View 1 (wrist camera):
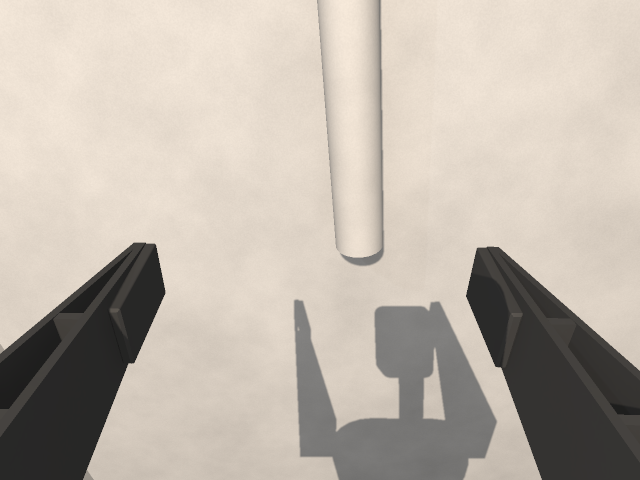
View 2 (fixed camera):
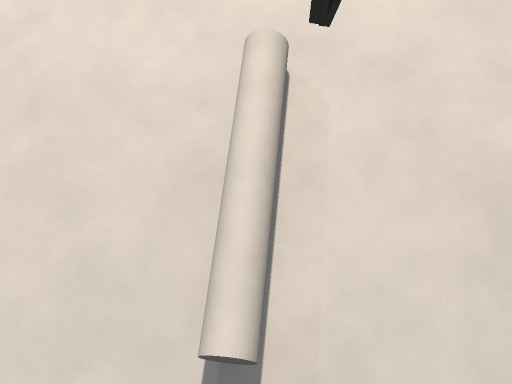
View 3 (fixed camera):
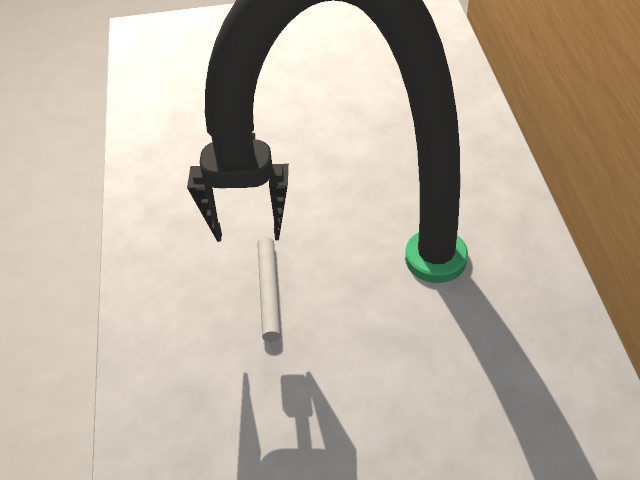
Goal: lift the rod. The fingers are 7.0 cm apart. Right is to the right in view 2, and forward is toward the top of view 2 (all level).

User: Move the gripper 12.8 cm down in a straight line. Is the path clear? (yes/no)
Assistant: yes
